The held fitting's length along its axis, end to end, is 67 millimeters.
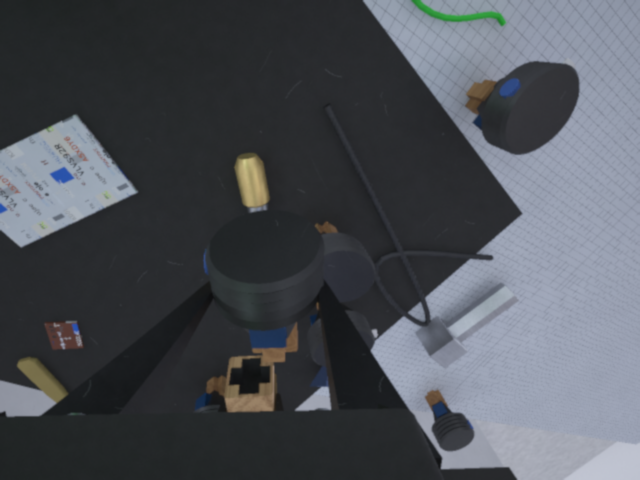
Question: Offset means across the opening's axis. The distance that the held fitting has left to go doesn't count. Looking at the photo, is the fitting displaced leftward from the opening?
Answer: No
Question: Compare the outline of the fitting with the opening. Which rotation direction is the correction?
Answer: Counterclockwise
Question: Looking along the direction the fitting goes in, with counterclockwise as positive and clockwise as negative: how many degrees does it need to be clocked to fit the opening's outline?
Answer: 3.0°
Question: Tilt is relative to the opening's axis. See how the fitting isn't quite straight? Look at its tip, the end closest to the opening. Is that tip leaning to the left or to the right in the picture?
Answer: Right
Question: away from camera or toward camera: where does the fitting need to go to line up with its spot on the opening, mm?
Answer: away from camera, 8.3 mm
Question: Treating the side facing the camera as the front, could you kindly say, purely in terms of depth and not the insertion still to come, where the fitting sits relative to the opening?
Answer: In front of it
